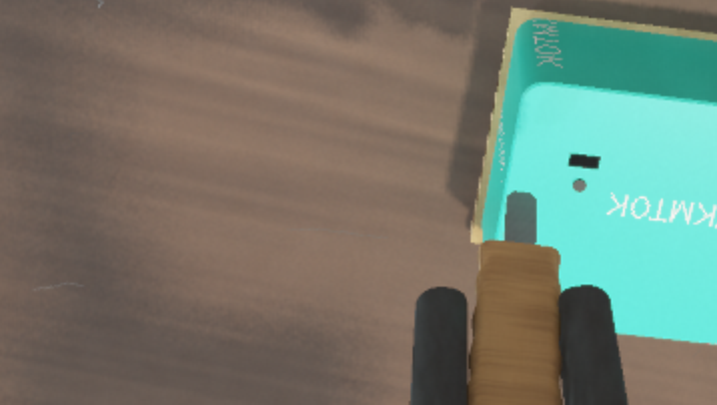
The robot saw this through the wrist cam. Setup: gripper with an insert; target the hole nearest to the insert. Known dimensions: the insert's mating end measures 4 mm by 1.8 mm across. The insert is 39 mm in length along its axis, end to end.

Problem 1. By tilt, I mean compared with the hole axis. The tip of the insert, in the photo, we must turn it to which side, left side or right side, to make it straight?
left
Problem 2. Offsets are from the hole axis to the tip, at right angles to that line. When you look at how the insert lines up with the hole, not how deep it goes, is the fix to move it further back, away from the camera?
Yes
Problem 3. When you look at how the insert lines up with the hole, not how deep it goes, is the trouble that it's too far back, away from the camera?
No
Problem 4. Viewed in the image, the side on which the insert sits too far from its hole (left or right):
Left
